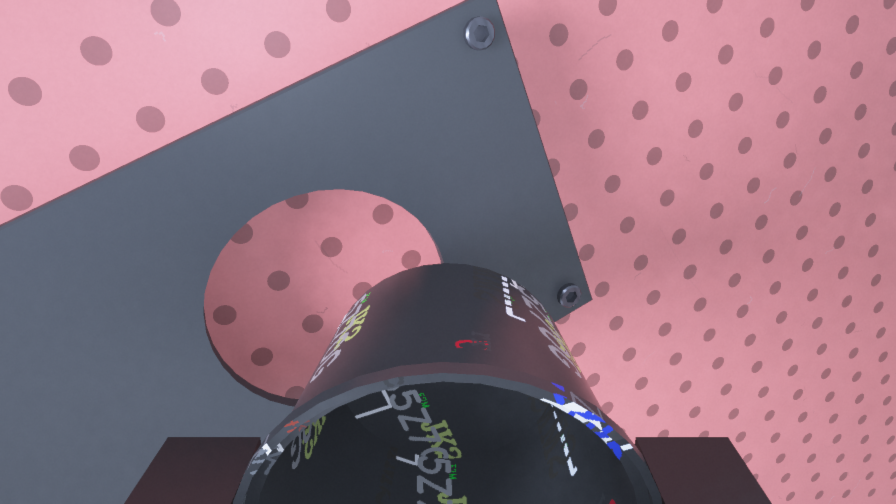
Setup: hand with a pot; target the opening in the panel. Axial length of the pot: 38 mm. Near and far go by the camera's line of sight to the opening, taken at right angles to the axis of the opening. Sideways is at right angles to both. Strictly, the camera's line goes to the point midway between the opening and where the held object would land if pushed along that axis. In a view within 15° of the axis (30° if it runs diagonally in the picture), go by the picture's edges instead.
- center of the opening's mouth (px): (334, 306)
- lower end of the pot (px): (447, 368)
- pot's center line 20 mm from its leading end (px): (447, 445)
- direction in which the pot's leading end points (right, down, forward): [0.00, -0.39, 0.92]
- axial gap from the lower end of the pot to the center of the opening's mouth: 16.2 mm
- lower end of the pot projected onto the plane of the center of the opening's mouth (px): (420, 326)
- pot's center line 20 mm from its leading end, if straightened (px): (493, 439)
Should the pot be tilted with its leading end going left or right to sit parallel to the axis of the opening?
left
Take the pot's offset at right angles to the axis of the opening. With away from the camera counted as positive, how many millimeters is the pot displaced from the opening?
13.5 mm
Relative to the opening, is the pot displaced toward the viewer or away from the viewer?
Away from the viewer
